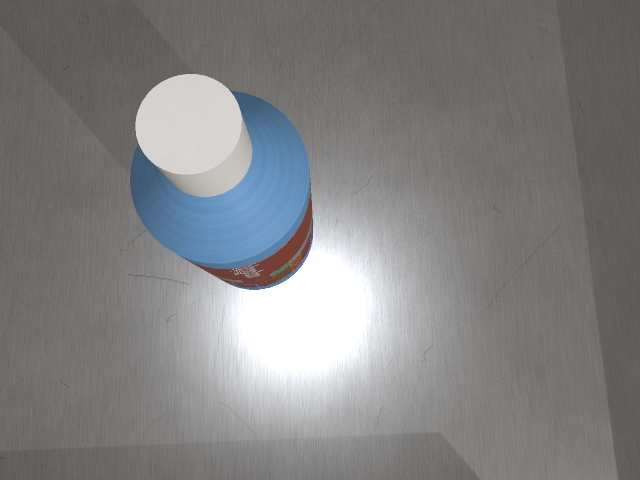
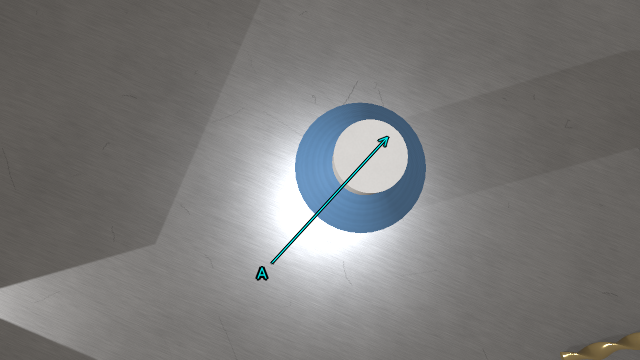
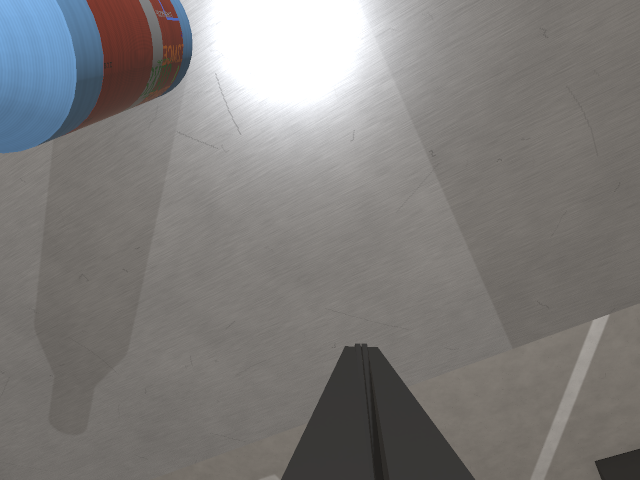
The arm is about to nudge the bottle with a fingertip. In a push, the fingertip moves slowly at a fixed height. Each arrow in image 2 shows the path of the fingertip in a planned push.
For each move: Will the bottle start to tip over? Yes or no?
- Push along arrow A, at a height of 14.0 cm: Yes
